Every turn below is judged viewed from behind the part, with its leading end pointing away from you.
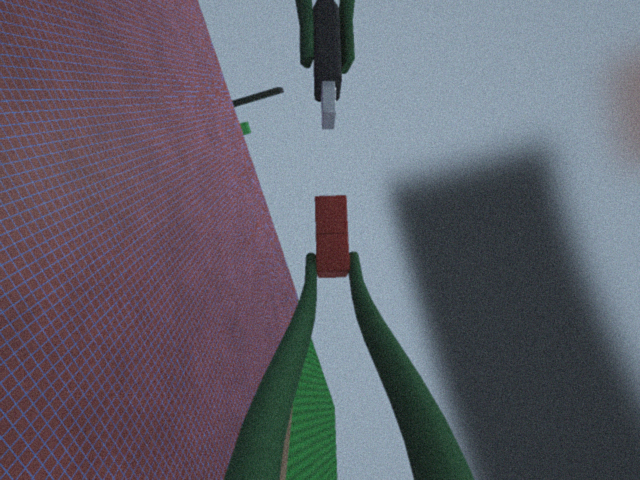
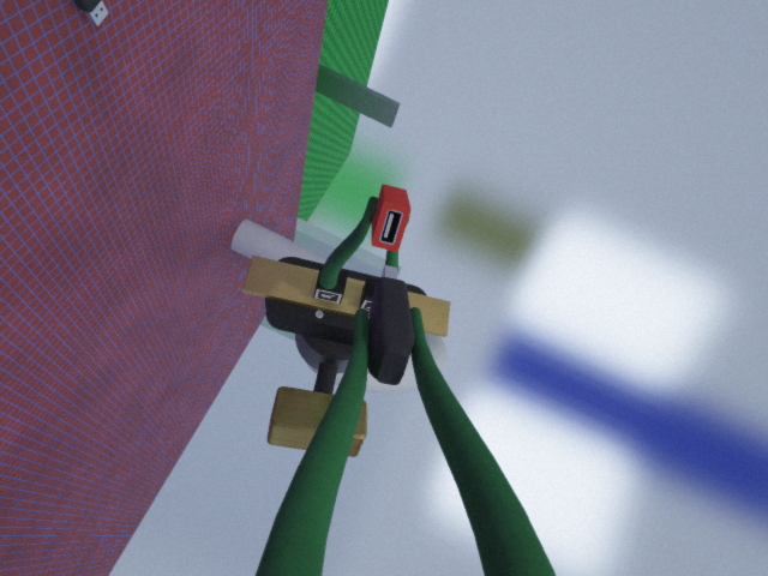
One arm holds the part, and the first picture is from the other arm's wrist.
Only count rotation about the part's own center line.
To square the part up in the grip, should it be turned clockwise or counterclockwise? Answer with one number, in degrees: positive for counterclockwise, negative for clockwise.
14
